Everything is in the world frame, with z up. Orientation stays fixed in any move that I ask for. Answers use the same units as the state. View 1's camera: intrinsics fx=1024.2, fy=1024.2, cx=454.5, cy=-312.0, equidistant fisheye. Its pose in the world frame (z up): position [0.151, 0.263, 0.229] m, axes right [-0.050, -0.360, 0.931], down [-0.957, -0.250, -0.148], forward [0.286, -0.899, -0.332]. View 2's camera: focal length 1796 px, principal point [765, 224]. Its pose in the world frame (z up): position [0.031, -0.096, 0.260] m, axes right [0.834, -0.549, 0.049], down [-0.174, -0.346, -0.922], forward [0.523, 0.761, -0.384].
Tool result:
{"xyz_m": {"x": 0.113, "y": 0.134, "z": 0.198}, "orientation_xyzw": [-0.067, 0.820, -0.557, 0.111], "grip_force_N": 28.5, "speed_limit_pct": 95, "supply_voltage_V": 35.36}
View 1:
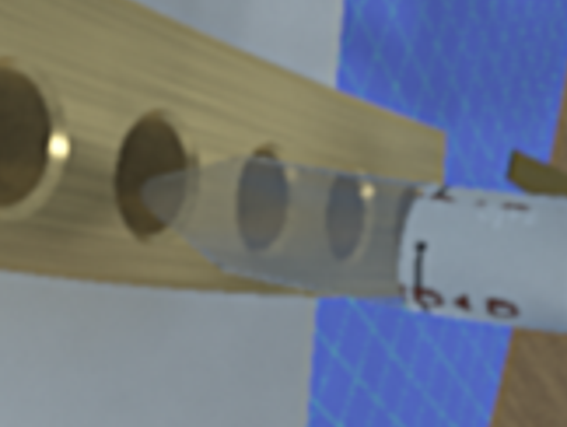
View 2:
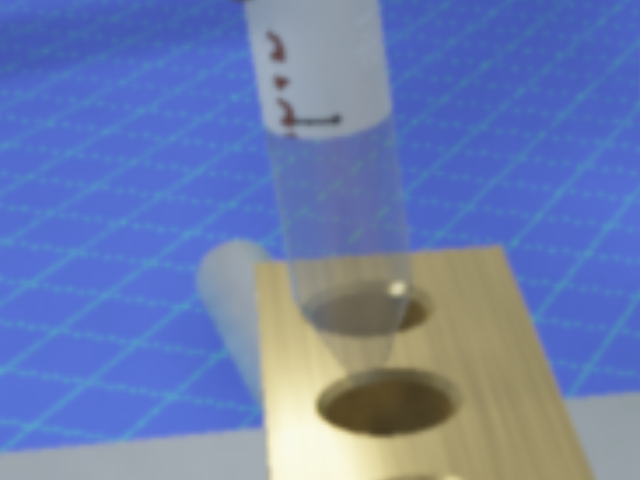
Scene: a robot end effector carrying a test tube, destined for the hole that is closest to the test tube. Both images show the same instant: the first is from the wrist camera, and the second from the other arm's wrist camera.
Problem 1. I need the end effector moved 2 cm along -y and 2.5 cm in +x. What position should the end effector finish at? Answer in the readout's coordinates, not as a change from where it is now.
{"x": 0.138, "y": 0.114, "z": 0.198}
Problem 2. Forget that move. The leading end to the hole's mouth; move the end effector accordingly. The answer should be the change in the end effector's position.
{"x": 0.001, "y": -0.005, "z": -0.002}
